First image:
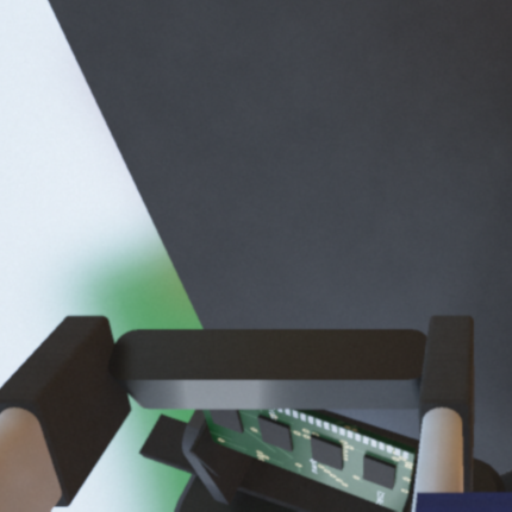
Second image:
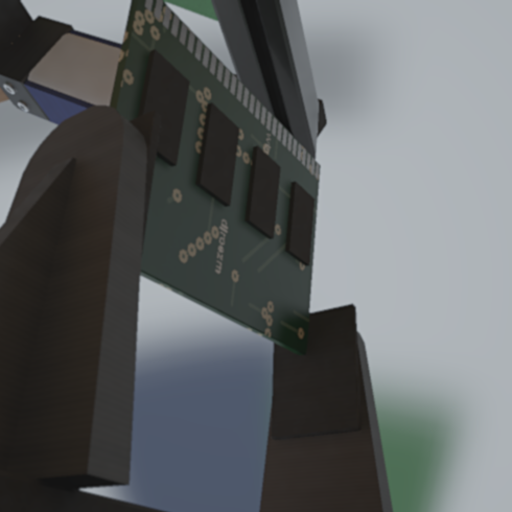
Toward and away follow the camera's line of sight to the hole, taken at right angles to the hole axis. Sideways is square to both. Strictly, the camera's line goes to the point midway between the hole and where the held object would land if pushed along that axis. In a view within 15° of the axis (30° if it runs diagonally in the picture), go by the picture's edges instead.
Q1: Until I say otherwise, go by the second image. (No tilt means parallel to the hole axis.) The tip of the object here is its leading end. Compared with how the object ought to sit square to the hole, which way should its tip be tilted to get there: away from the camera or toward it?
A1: Away from the camera
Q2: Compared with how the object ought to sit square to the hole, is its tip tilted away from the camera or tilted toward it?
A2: Toward it
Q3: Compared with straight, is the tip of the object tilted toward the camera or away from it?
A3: The tip is tilted 8° toward the camera.
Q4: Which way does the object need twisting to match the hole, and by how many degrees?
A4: Clockwise, 18°
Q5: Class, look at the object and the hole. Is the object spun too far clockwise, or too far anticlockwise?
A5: anticlockwise
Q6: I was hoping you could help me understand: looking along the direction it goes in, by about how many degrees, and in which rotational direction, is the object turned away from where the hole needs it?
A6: 18° counterclockwise
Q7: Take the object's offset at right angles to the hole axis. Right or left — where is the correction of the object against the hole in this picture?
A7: Right
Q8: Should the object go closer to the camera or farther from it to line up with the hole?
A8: Farther
